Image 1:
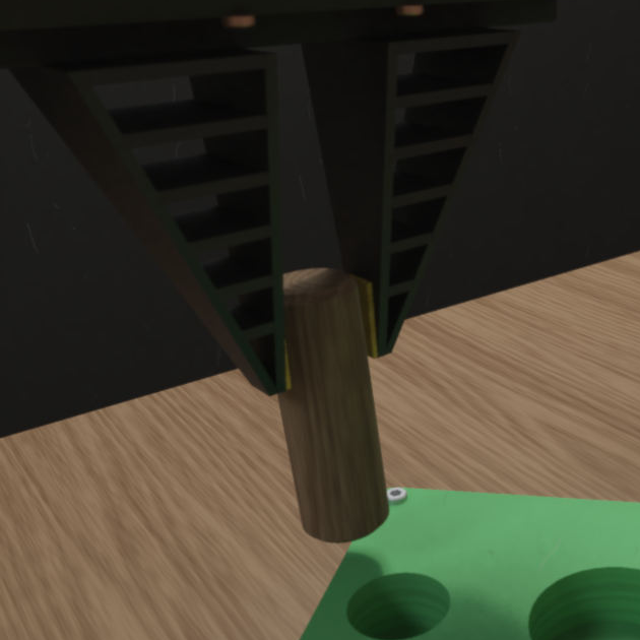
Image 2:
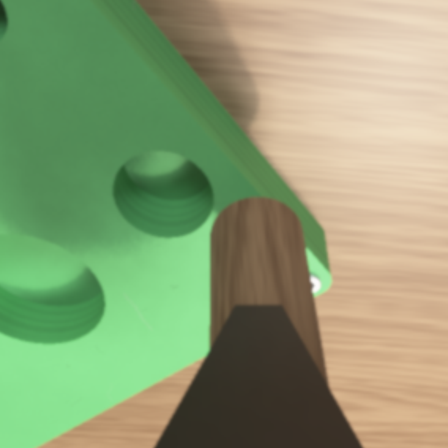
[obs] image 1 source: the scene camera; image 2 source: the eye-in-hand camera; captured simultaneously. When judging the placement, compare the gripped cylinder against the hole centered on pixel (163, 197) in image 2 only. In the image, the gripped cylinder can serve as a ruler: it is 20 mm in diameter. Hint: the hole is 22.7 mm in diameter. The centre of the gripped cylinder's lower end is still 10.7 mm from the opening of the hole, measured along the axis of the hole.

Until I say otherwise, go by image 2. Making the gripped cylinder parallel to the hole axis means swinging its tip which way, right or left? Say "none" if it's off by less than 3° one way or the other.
none

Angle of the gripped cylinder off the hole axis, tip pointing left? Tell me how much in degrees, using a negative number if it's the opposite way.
2

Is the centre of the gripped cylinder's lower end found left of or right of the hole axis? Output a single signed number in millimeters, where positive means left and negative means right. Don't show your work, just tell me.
-21

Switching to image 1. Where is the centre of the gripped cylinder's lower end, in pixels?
(347, 522)

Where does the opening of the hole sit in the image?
(398, 604)

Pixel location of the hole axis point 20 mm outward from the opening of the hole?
(391, 528)

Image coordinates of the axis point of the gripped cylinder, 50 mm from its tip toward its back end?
(313, 320)

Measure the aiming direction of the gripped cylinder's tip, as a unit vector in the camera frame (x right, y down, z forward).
[0.06, 0.92, 0.40]

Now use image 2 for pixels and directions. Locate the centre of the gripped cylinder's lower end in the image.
(256, 232)

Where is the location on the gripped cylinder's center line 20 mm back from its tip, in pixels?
(261, 294)

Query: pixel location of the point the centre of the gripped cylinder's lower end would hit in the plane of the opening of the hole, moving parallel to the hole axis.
(255, 203)

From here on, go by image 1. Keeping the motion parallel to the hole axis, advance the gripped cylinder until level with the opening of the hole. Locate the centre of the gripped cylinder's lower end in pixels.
(351, 560)
